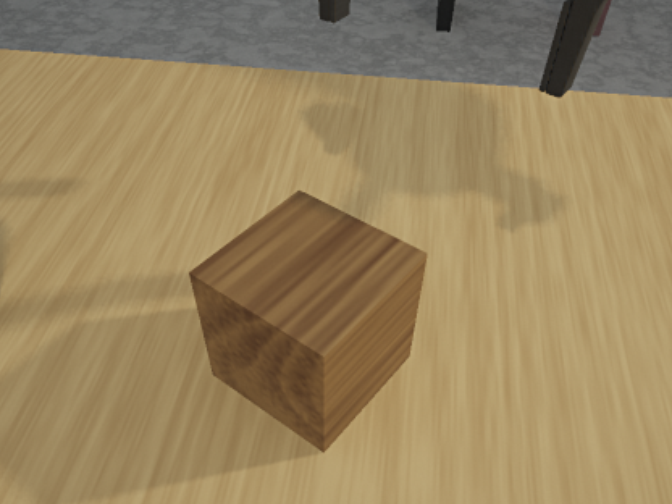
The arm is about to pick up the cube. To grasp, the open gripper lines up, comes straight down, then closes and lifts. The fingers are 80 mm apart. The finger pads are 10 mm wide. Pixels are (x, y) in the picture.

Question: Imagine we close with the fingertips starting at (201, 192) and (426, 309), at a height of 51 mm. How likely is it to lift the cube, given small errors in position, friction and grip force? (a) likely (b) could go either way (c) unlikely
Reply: c
